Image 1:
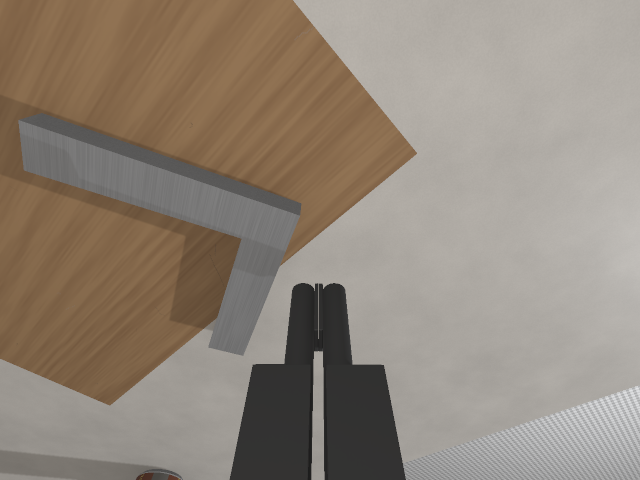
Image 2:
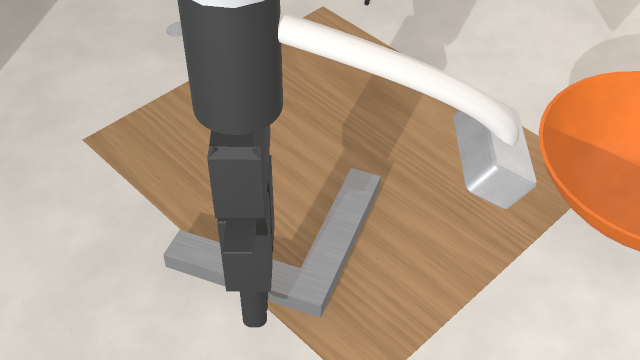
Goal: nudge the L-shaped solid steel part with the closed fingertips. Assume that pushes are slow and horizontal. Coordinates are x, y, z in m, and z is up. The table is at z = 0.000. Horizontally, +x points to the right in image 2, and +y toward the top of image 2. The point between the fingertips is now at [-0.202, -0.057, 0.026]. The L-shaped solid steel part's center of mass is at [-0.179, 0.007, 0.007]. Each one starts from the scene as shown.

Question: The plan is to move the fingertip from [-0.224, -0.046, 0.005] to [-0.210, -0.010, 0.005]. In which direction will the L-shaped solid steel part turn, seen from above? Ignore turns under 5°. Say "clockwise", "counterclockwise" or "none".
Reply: clockwise

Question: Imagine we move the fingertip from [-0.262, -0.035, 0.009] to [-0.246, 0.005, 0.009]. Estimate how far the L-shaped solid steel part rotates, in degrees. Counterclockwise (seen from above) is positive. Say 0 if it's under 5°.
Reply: -17

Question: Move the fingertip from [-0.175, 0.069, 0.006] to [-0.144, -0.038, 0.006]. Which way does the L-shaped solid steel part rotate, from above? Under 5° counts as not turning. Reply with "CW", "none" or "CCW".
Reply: CW

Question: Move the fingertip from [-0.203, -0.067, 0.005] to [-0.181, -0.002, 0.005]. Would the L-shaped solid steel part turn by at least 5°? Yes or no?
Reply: No

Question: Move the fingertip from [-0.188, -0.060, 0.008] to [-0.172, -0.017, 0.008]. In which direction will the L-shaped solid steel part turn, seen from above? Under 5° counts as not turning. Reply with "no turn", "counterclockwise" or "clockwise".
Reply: counterclockwise

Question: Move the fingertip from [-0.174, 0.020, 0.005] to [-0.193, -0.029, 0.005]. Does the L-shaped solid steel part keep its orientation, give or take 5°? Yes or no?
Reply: Yes

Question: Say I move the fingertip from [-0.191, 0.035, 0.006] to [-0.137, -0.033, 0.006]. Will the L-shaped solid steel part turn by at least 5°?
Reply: Yes

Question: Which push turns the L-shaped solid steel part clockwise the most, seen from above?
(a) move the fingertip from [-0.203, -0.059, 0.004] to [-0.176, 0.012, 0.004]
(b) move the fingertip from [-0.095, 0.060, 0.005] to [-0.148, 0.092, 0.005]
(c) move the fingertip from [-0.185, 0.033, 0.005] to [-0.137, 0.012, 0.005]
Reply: (c)

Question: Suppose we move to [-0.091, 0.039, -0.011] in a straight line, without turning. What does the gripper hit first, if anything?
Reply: The L-shaped solid steel part

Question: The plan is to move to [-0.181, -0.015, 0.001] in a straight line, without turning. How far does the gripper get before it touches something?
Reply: About 0.026 m
